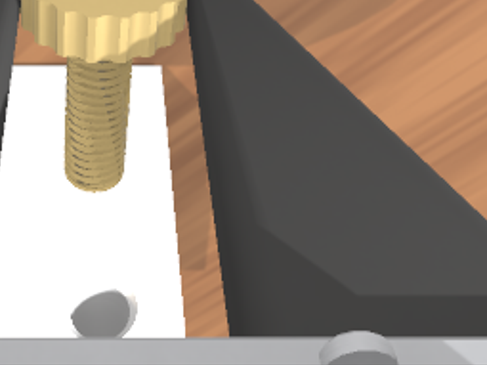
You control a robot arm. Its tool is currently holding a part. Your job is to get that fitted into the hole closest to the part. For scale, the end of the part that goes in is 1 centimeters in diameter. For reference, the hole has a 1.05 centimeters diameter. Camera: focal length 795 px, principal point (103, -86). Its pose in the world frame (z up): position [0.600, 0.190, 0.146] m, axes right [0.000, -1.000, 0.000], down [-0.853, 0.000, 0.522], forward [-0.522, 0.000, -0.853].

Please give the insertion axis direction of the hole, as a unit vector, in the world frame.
[-1.00, 0.00, 0.00]
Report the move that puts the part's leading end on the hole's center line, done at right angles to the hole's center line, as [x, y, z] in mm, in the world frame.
[0.0, -1.0, 5.8]
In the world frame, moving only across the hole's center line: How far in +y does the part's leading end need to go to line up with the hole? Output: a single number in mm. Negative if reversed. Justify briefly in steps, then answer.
Move right ≈ 0.9 mm, along [0.00, -1.00, -0.01]
Move away from the camera ≈ -5.8 mm, along [0.00, 0.01, -1.00]
y: 0.9 × -1.0 + -5.8 × 0.01 = -1.0 mm
Final answer: -1.0
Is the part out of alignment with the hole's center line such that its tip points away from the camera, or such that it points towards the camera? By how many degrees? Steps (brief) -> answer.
If it were straight, the part would be seen about 41° from end-on
It's seen about 44° from end-on
Its back end leans 44 - 41 = 3° away from the camera, so its tip points towards the camera
Final answer: Towards, 3 degrees
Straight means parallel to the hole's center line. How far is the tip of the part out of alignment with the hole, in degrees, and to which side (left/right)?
3 degrees, left
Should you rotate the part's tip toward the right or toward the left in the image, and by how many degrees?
Toward the right, 3°
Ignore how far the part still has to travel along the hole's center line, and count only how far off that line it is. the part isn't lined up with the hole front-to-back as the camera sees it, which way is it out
back, away from the camera
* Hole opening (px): (100, 306)
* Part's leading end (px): (93, 170)
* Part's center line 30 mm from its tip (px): (101, 19)
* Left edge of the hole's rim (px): (70, 307)
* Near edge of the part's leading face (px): (94, 193)
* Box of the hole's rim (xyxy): [70, 279, 129, 335]
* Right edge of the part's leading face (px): (123, 171)
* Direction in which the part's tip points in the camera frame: [-0.04, 0.88, 0.47]
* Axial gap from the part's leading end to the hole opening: 27.9 mm
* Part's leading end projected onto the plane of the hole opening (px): (94, 276)
